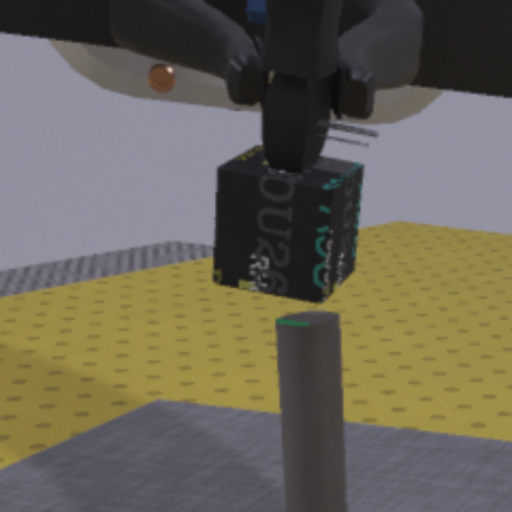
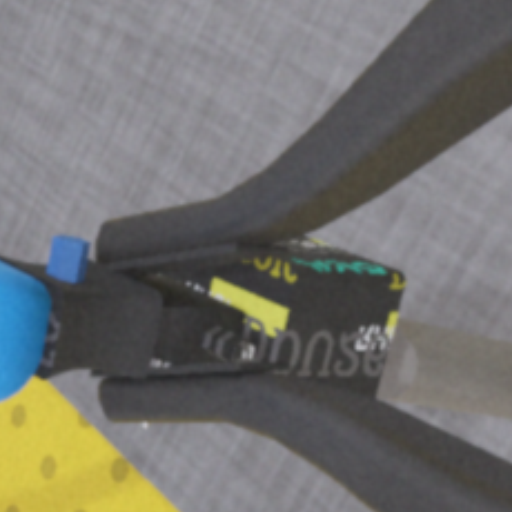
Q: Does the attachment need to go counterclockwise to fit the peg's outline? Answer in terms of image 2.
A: No

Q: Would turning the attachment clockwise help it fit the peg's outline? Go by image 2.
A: Yes.

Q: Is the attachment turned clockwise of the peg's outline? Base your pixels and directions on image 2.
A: No.

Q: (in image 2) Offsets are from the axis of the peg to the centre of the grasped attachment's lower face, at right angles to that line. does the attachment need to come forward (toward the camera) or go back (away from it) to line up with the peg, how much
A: forward, 3 mm

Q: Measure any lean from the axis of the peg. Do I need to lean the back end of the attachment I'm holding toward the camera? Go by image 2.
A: Yes.

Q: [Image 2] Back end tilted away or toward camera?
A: away

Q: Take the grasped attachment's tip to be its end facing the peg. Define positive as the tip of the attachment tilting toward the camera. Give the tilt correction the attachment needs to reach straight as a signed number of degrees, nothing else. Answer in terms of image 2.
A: -5

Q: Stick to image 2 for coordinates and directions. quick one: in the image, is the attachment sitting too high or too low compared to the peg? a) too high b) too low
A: a

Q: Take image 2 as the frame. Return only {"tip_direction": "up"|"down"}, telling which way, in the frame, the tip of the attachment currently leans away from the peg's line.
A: {"tip_direction": "up"}

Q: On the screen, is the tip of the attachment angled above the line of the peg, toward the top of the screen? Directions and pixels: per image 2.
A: Yes

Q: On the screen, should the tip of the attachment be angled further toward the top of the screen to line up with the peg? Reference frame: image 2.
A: No

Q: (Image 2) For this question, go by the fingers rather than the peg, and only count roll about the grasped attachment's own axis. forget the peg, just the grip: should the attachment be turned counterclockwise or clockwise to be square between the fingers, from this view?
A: counterclockwise

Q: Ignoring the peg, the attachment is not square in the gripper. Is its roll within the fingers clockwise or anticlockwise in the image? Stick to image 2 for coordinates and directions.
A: Clockwise
